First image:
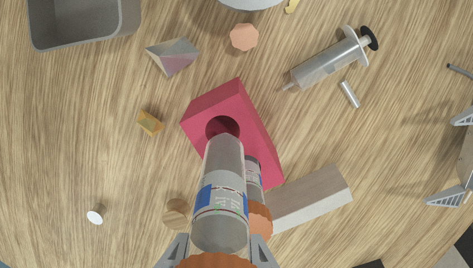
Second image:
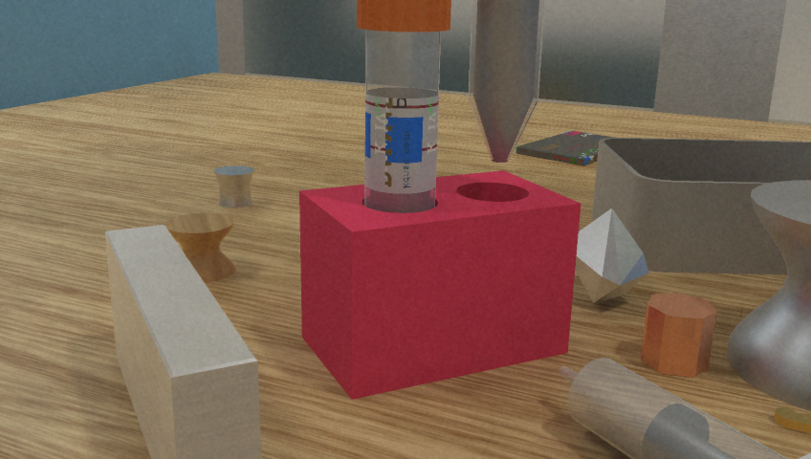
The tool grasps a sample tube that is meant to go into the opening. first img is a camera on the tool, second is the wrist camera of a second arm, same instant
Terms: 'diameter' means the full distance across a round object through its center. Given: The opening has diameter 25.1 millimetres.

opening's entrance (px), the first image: (222, 131)
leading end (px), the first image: (225, 136)
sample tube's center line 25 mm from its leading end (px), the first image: (224, 154)
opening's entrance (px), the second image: (492, 191)
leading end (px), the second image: (499, 160)
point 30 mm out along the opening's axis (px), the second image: (497, 105)
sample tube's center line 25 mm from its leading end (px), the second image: (503, 86)
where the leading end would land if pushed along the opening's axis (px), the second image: (498, 193)
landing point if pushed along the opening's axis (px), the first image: (226, 129)

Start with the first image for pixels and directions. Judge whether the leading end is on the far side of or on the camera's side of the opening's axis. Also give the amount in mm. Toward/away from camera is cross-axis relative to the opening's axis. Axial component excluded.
2.0 mm to the camera's side

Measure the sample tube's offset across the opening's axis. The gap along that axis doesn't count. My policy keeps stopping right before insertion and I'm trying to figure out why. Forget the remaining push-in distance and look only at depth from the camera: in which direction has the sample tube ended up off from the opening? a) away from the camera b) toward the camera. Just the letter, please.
b

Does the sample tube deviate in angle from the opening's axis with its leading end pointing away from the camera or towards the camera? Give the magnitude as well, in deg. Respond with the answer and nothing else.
0.2° towards
